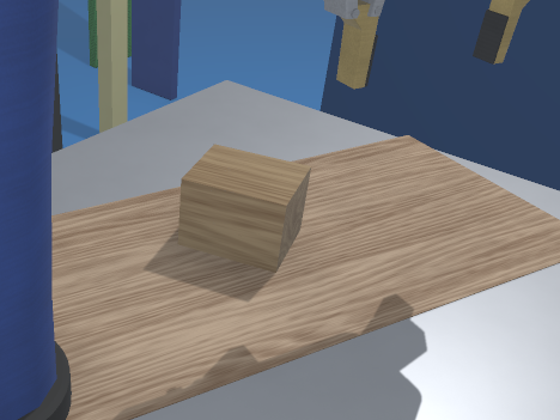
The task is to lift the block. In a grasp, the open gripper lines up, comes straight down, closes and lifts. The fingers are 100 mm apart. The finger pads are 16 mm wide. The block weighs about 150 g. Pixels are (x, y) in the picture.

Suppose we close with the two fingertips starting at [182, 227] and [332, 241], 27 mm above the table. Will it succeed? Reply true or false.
false
